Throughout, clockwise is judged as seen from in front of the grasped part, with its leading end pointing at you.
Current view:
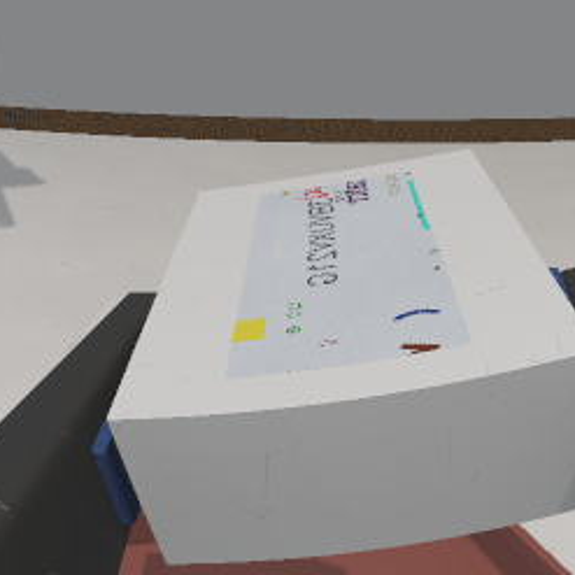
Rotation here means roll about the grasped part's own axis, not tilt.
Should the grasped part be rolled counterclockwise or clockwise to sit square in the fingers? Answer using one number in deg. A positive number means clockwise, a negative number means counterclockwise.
-4
